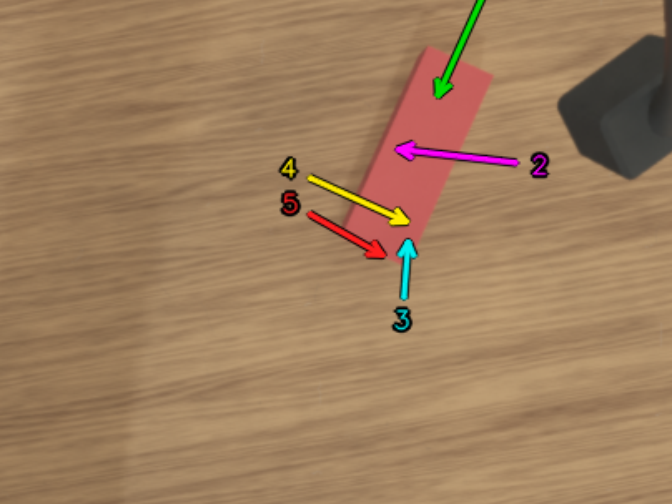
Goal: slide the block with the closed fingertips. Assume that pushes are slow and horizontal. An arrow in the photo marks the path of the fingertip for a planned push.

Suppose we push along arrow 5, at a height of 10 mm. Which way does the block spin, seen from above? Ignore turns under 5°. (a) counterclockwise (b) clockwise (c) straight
a
